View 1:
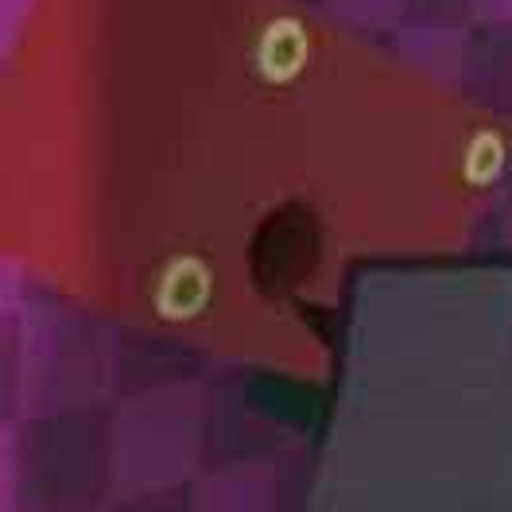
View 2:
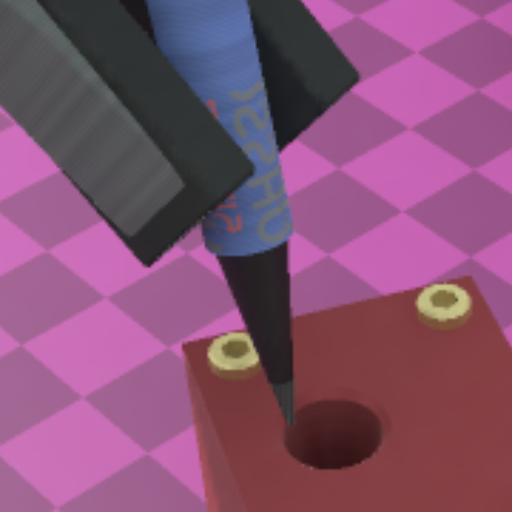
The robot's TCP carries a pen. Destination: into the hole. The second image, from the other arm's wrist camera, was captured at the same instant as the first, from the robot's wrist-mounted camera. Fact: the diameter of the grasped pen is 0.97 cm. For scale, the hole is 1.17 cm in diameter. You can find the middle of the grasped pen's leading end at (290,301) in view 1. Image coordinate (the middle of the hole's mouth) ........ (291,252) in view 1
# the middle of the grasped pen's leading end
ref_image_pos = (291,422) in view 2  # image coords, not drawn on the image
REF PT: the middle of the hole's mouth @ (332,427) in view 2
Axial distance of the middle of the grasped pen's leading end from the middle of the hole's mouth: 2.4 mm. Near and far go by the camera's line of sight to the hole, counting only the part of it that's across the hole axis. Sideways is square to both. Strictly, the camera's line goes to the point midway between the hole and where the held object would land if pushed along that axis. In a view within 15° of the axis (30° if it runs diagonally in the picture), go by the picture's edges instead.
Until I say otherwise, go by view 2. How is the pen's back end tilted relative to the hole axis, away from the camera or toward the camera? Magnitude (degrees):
Away, 16.4°

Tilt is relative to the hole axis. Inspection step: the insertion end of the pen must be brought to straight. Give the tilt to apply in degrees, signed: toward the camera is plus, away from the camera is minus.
-16.4°

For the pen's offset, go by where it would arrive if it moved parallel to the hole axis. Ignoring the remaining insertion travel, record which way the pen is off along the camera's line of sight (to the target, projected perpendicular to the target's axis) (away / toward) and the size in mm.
Toward, 1.2 mm

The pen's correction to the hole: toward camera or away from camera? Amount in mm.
Away from camera, 1.2 mm.

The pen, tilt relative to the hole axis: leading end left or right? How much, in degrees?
Right, 6.6°

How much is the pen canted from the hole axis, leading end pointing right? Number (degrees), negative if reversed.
6.6

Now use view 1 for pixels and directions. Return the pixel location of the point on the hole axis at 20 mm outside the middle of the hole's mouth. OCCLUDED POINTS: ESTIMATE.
(427,310)

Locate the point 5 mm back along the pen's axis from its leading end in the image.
(312,314)

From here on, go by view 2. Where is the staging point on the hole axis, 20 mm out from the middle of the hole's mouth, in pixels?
(322,290)

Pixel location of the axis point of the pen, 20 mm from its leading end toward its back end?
(254,258)

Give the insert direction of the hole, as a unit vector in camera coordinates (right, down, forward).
[0.02, 0.61, 0.79]

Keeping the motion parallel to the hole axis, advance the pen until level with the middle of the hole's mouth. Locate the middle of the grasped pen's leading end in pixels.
(292,438)

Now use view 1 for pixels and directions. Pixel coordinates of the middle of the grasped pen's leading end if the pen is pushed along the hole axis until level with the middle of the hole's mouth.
(275,294)

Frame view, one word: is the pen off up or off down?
down
